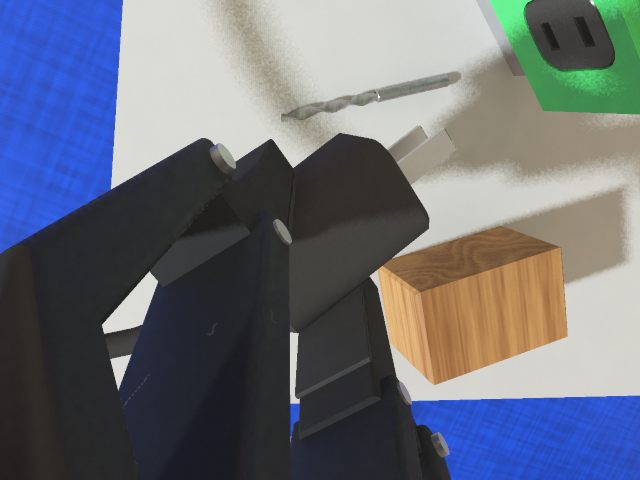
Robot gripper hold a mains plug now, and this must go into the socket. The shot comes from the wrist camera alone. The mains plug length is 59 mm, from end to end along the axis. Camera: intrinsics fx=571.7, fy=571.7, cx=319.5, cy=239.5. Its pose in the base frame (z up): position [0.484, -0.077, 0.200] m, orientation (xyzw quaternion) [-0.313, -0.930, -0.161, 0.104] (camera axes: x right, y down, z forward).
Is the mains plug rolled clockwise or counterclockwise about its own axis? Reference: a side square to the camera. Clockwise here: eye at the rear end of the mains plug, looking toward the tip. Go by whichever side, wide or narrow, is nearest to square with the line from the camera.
Clockwise

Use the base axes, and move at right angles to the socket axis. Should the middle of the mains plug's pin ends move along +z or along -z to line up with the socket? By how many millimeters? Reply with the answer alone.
+z, 0.2 mm

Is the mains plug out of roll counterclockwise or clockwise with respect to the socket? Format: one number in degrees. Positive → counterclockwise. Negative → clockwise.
0

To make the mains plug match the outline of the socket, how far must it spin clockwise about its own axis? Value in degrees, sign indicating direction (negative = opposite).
0

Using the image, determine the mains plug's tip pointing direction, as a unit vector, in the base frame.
[-1.00, 0.00, 0.00]

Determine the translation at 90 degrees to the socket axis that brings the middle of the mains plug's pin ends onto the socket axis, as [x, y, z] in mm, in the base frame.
[0.0, -0.1, 0.2]

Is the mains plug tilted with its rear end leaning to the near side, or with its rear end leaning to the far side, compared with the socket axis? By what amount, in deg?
0°
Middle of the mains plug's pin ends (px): (437, 136)
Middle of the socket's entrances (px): (566, 34)
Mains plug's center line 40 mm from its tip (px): (312, 233)
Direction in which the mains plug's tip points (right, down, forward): [0.78, -0.61, 0.09]
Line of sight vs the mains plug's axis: 69°

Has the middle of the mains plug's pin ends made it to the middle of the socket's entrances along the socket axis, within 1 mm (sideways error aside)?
No
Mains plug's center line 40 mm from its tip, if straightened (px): (312, 233)
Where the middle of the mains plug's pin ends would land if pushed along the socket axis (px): (566, 34)
